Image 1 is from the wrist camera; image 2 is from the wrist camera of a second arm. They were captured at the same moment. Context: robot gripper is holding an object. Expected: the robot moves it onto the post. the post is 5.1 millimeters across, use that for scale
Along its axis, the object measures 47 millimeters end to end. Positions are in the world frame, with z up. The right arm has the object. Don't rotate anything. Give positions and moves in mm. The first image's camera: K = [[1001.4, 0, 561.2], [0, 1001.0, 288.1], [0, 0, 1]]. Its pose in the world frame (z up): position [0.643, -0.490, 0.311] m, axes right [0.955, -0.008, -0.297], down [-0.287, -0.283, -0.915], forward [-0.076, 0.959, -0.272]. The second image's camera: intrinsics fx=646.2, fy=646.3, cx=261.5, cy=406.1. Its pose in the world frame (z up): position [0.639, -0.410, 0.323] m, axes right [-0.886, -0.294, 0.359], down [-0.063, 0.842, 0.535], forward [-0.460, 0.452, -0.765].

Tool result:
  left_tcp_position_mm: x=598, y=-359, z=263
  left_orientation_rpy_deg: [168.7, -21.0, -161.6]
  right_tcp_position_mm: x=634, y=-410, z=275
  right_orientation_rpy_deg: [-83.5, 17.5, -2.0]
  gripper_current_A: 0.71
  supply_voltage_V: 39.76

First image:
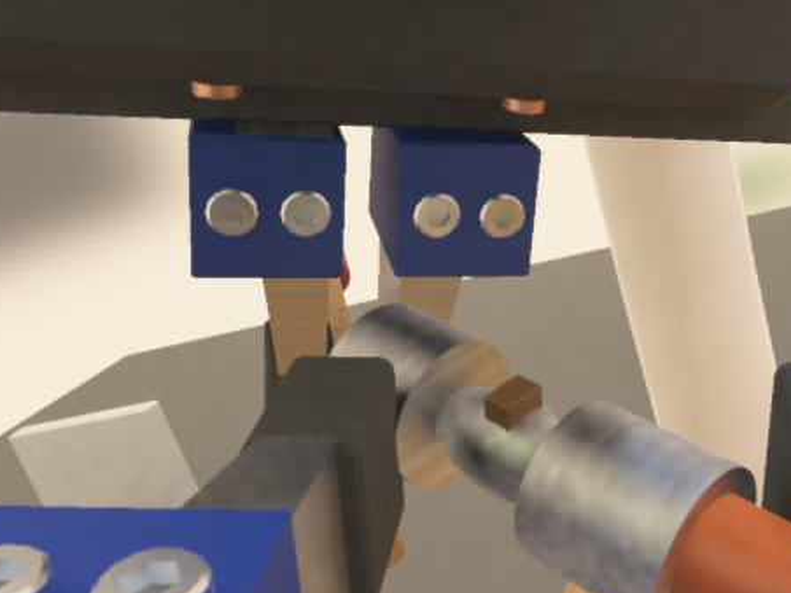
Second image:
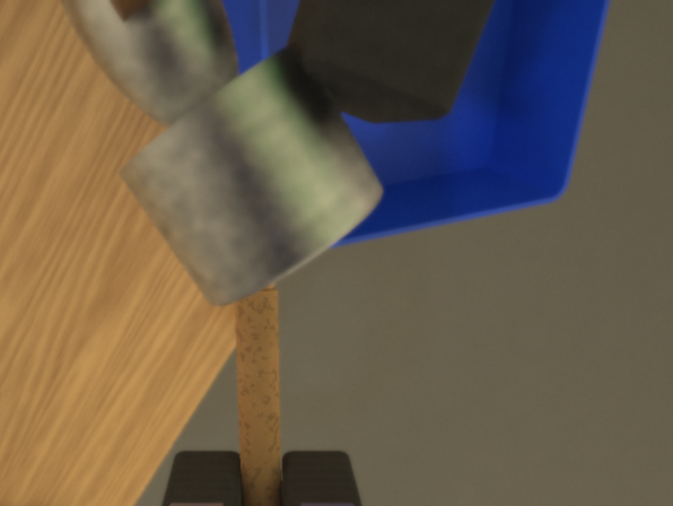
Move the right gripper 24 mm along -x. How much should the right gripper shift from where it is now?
x=-24, y=0, z=0
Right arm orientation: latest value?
[-83.5, 17.5, -2.0]
